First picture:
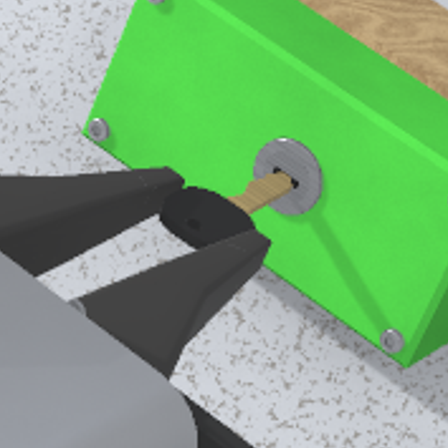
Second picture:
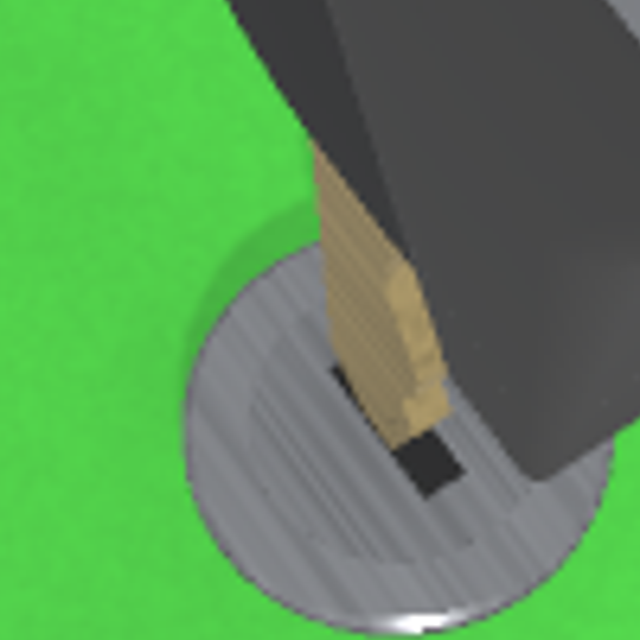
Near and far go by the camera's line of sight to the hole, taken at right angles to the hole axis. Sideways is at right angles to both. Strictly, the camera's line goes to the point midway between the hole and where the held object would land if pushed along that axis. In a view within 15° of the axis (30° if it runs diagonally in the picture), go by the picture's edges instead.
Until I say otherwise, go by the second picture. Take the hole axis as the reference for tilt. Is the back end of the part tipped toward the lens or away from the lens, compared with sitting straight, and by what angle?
Away from the lens, 3°
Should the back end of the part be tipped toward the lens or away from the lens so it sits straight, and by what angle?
Toward the lens, 3°
